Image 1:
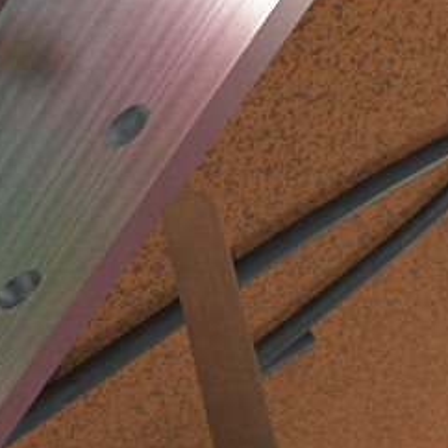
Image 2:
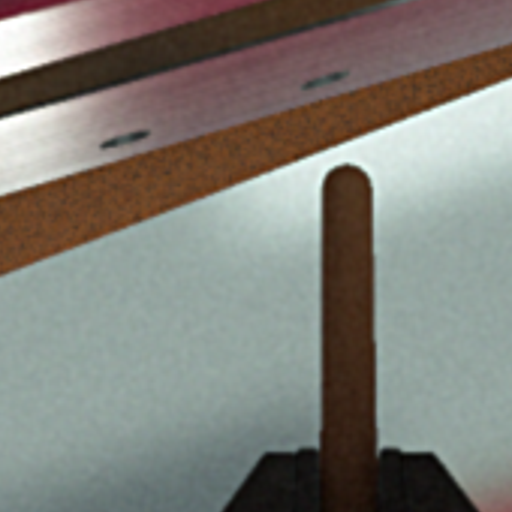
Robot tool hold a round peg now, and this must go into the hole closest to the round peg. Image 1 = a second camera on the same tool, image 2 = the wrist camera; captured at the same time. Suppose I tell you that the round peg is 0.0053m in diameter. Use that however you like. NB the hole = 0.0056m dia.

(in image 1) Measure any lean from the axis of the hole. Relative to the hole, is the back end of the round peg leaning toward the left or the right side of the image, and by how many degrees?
Toward the left side, 25.0 degrees
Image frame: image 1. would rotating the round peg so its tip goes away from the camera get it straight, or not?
no
